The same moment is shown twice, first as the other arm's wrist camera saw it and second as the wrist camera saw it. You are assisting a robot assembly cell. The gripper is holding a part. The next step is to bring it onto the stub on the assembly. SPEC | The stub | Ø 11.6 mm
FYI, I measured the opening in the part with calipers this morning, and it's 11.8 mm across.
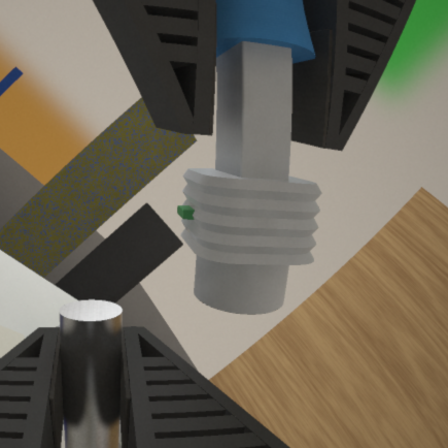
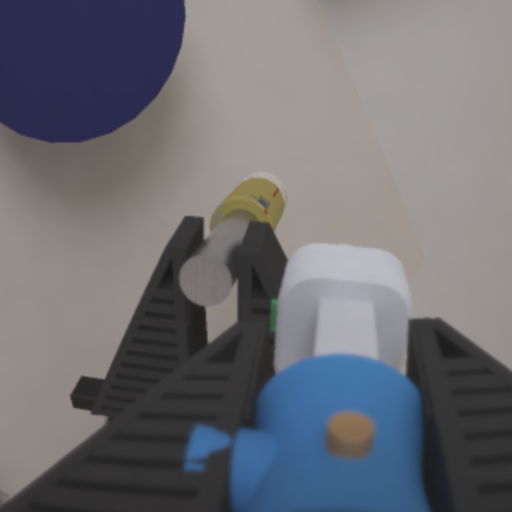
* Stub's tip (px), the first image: (90, 309)
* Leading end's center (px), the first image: (238, 296)
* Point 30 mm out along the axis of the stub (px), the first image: (88, 142)
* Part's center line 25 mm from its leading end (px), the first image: (249, 166)
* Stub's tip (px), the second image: (205, 281)
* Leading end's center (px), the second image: (342, 285)
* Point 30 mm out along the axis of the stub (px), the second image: (164, 343)
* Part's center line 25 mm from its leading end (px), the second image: (341, 347)
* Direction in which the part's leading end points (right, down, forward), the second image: [0.02, -0.38, 0.92]
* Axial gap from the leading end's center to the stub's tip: 2 mm
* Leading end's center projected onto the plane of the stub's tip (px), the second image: (342, 282)
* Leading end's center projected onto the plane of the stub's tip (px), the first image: (238, 304)

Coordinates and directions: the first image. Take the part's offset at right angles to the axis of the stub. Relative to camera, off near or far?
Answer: Far

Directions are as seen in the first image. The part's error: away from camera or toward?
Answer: Away from the camera.

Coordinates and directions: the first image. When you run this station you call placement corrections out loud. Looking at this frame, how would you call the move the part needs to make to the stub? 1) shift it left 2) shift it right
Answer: 1

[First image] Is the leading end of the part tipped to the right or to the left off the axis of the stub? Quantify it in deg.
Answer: Left, 1°

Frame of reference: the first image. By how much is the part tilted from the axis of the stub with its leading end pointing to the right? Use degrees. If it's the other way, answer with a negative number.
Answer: -1

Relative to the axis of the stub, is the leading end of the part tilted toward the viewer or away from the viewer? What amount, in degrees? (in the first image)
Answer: Away, 4°

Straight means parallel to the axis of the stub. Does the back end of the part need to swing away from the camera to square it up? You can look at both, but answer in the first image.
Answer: Yes

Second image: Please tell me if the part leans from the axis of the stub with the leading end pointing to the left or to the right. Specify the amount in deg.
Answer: Left, 1°

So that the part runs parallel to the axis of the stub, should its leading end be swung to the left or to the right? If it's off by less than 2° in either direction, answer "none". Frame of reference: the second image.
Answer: none

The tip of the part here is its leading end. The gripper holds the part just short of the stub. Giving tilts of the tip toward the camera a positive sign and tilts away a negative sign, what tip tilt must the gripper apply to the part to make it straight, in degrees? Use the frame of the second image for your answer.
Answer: -4°
